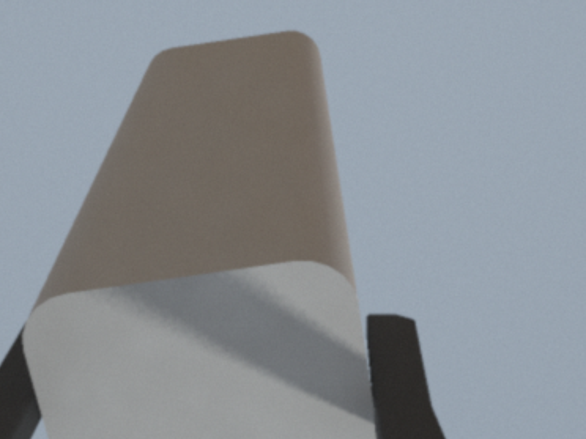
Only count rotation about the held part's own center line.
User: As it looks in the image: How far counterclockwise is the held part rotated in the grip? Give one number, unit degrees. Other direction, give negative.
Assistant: +8
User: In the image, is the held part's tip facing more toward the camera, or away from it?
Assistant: Away
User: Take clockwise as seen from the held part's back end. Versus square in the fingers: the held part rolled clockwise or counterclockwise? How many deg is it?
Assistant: Counterclockwise, 8 deg
